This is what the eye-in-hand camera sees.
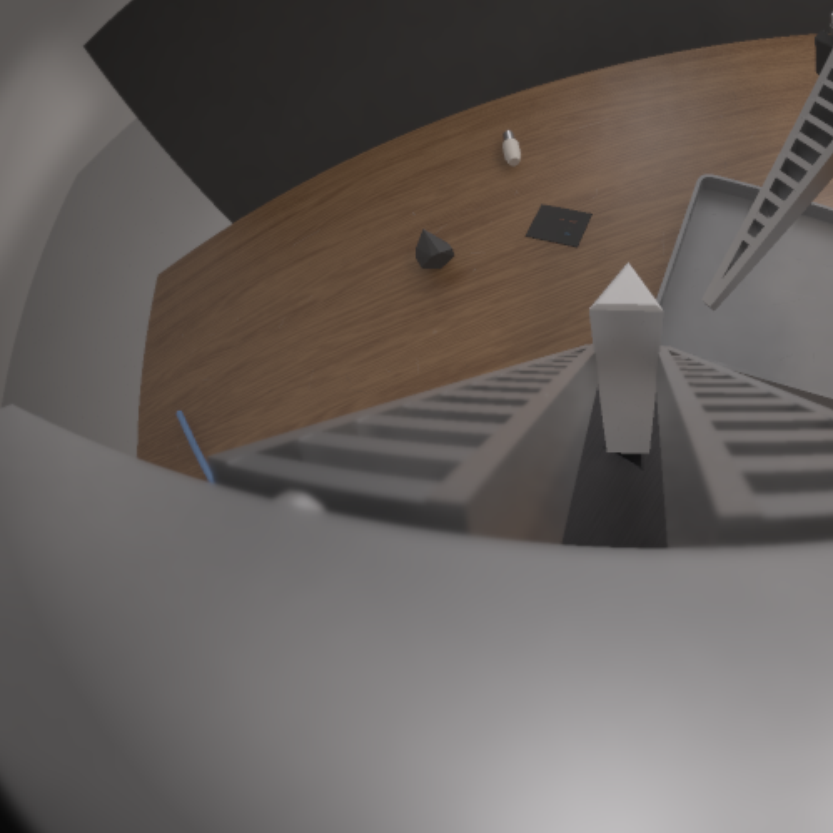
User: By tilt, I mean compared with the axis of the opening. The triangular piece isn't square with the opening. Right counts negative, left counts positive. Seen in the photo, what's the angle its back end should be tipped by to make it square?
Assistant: 2°

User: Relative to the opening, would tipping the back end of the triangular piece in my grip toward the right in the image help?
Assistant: No

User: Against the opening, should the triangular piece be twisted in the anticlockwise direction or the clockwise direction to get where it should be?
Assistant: clockwise

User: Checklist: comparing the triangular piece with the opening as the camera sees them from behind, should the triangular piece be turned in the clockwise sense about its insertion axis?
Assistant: Yes

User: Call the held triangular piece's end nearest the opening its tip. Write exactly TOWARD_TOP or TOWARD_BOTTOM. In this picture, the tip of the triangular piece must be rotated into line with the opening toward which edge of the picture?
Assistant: TOWARD_TOP

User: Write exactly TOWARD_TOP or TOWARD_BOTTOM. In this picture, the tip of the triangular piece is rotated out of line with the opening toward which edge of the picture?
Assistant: TOWARD_BOTTOM
